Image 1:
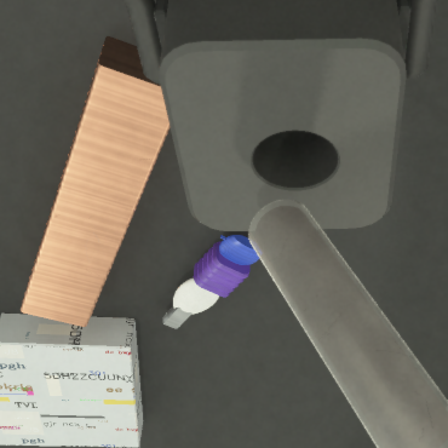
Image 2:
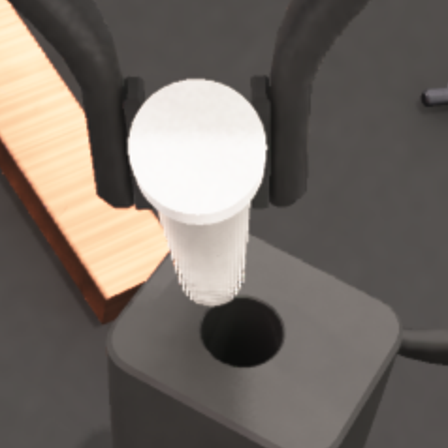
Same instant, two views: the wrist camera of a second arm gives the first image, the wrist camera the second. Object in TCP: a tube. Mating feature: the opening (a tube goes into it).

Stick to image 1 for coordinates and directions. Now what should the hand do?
Tilt the tube's back end 24 degrees left and 12 degrees away from the camera, pivoting on its leading end. Shift the tube 3 mm right and 9 mm toward the camera. Then push it straight in.
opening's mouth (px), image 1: (295, 161)
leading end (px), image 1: (277, 223)
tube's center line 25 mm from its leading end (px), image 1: (337, 313)
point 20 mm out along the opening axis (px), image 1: (296, 252)
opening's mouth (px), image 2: (242, 330)
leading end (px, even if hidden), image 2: (211, 274)
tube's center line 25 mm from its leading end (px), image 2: (209, 251)
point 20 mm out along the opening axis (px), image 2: (250, 269)
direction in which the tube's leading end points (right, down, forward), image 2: [-0.06, 0.04, 1.00]
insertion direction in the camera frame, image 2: [-0.11, 0.48, 0.87]
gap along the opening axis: 7 mm
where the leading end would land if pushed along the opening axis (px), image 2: (209, 294)
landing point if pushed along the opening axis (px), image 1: (277, 195)
